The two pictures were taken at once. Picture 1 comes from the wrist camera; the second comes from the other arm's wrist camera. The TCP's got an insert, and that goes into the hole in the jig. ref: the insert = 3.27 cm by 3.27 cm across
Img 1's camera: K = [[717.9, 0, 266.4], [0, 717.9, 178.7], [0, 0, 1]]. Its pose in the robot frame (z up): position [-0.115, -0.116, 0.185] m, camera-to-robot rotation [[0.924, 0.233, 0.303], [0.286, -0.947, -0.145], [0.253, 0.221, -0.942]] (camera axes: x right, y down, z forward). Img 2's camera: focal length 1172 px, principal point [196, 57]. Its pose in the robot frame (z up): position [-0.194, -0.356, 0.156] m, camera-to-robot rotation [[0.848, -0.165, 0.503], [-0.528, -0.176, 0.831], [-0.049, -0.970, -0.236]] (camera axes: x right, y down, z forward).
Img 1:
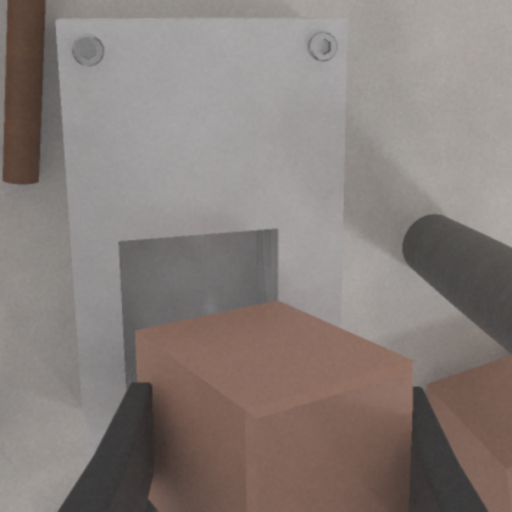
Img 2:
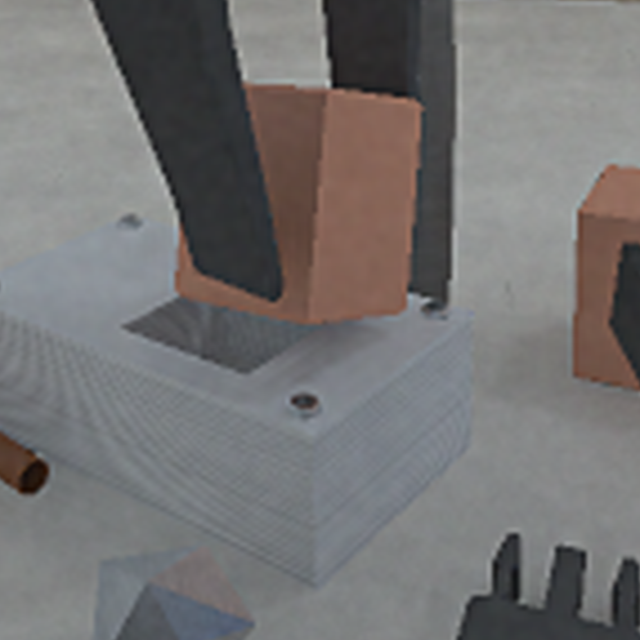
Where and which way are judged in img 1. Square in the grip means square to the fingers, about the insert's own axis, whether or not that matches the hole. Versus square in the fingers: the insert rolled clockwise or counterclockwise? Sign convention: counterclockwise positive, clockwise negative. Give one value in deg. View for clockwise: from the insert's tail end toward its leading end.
2

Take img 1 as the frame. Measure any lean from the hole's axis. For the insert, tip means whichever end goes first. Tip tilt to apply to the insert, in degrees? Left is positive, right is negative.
-19°

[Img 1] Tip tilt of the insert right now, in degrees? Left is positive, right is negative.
+19°

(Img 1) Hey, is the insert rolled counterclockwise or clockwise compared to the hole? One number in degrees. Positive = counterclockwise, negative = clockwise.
-2

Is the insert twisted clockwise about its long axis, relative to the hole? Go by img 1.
yes

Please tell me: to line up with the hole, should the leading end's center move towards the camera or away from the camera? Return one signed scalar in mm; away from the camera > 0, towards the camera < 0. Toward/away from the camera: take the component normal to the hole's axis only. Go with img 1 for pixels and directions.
-14

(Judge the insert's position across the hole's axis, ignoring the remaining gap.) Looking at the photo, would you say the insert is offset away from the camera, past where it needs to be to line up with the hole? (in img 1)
Yes
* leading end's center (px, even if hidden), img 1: [210, 389]
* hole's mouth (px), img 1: [202, 310]
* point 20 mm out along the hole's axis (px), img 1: [221, 352]
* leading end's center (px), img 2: [290, 306]
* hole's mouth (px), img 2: [233, 319]
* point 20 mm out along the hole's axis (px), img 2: [229, 229]
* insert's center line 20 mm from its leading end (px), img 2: [298, 205]
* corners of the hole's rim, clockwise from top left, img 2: [119, 328], [222, 272], [346, 310], [246, 375]
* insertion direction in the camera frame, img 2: [0.05, 0.97, 0.24]
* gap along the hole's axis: 7 mm
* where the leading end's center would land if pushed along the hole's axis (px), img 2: [291, 338]
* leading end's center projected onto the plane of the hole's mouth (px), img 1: [204, 373]
